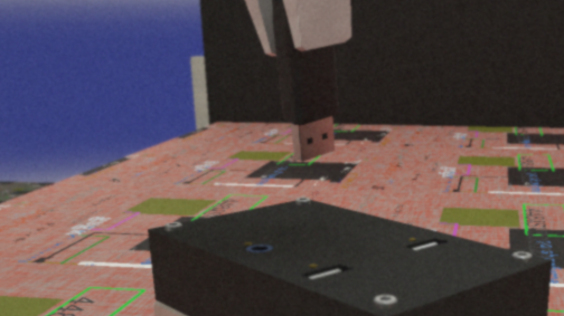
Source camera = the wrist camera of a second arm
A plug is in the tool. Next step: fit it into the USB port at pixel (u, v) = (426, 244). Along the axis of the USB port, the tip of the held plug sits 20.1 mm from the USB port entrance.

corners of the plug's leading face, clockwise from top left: (293, 157), (327, 146), (335, 150), (302, 162)
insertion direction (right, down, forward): [0.00, 0.93, 0.36]
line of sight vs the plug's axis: 66°
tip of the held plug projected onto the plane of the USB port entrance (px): (316, 219)

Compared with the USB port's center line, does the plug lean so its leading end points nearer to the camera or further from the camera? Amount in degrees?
15° further

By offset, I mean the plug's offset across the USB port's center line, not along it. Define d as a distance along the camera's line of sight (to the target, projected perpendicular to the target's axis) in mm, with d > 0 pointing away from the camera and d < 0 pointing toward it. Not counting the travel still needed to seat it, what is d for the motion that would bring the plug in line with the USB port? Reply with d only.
-29

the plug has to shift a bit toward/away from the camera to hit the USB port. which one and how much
toward, 29 mm

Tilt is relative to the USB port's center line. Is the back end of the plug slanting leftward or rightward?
It slants leftward.

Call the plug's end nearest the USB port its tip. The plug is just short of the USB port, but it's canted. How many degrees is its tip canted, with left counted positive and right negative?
-2°

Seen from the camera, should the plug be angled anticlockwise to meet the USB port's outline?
Yes

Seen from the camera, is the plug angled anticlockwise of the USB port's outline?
No

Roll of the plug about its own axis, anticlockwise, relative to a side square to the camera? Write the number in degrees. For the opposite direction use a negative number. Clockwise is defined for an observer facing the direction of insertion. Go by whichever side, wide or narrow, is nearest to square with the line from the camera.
31
